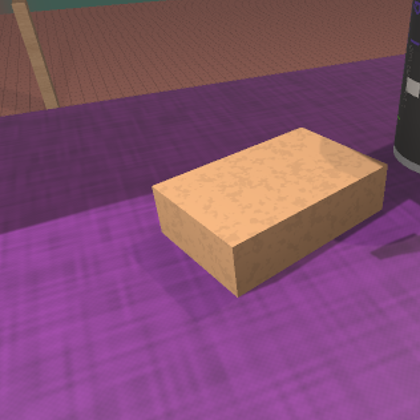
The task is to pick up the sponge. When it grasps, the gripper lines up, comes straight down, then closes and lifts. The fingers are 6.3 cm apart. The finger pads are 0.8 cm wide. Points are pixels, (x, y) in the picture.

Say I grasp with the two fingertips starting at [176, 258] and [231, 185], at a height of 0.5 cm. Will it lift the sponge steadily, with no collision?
No.
